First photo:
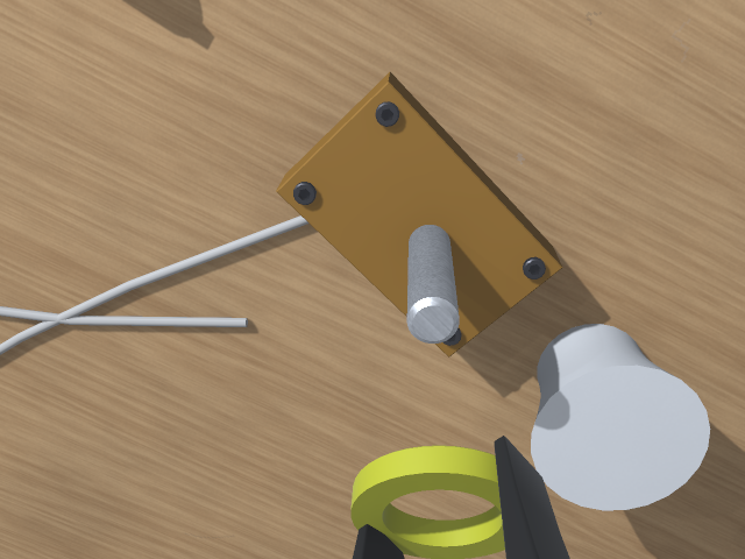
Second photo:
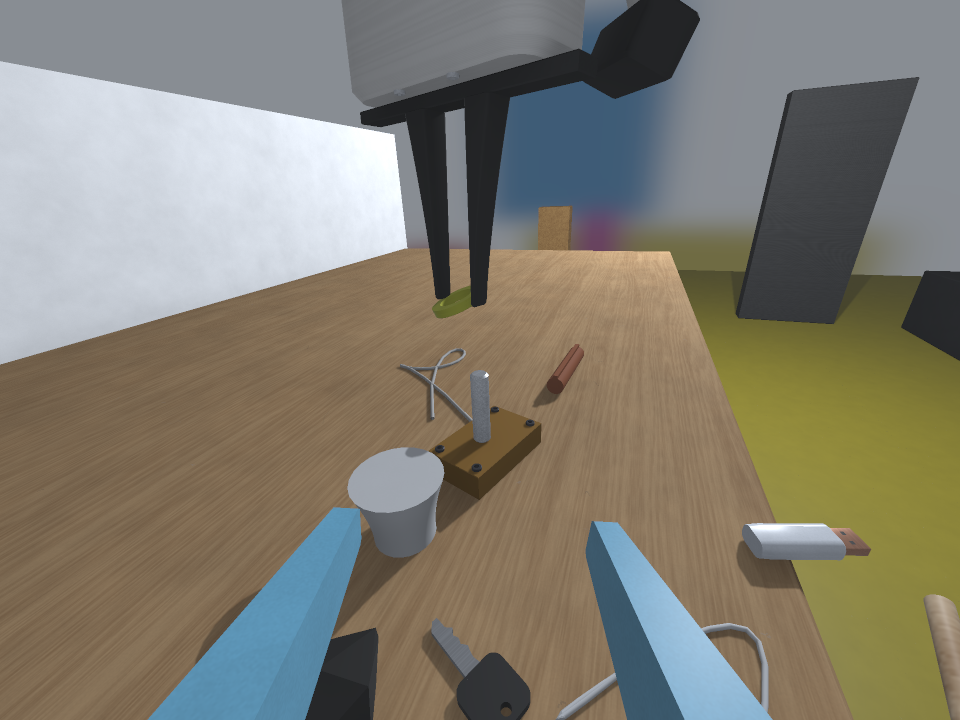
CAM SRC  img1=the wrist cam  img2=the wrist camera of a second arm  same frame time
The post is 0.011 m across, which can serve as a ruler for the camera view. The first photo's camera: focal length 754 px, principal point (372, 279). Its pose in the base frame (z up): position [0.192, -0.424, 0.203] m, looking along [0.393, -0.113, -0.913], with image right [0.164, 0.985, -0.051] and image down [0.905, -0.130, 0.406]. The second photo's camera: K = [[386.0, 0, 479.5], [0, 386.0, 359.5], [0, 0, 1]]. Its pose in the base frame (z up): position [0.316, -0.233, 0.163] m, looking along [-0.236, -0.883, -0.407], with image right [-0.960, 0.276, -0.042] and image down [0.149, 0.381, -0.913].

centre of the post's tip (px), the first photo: (433, 323)
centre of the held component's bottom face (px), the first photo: (442, 492)
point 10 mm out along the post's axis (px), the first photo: (434, 347)
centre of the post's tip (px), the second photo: (479, 373)
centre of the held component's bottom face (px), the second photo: (459, 304)
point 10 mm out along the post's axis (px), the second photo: (478, 357)
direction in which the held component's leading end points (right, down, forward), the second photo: [0.41, 0.82, 0.40]
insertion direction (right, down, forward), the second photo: [0.04, 0.91, 0.41]
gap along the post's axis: 42.3 mm
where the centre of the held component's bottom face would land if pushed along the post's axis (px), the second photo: (464, 375)
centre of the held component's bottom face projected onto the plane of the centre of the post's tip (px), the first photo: (435, 360)
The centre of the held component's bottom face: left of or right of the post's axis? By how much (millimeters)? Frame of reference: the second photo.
8.8 mm left
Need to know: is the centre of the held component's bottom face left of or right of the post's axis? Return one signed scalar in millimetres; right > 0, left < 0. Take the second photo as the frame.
-8.8
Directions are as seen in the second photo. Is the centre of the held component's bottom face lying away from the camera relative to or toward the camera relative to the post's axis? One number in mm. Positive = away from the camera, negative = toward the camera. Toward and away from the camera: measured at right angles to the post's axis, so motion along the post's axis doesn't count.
-1.4
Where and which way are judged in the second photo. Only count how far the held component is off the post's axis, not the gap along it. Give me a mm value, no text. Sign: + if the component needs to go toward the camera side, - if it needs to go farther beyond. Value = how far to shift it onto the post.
-1.4
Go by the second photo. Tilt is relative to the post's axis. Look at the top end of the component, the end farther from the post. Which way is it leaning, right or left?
Left
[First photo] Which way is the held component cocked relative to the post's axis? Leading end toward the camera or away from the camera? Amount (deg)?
22° toward
